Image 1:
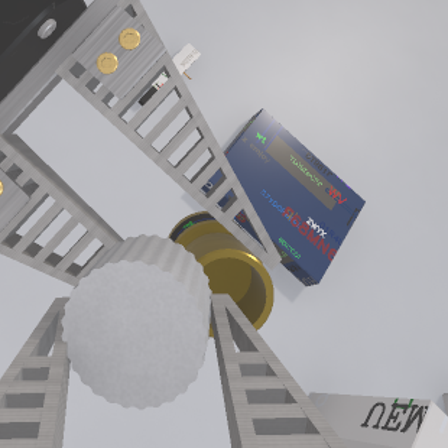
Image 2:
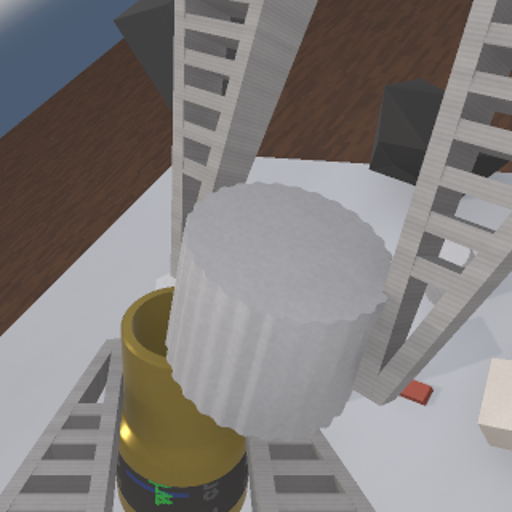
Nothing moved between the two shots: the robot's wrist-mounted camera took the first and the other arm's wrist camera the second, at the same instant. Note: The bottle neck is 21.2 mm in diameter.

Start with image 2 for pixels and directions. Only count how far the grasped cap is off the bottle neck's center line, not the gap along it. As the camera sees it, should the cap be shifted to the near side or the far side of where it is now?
the far side
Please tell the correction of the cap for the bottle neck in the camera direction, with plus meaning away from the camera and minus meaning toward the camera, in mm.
+13.9 mm
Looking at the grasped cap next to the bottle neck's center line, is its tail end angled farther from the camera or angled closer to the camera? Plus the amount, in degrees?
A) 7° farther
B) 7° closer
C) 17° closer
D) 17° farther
B
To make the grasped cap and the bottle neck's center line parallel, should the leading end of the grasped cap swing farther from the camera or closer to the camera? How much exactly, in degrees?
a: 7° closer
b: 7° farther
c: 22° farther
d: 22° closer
a
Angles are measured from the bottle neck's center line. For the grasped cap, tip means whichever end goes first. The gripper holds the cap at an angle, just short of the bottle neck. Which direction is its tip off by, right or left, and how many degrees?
Left, 8 degrees
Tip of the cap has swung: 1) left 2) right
1
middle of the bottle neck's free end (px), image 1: x=228, y=295
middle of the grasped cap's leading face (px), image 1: x=149, y=296
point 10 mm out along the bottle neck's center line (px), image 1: x=236, y=311
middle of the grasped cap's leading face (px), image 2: x=258, y=353
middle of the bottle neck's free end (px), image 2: x=182, y=322
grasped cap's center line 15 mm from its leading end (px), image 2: x=279, y=276
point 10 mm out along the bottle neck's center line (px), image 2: x=182, y=273
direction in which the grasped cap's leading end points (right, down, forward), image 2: [-0.13, 0.87, 0.48]
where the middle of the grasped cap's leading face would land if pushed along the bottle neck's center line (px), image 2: x=256, y=388
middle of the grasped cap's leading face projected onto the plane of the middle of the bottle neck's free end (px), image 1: x=149, y=286
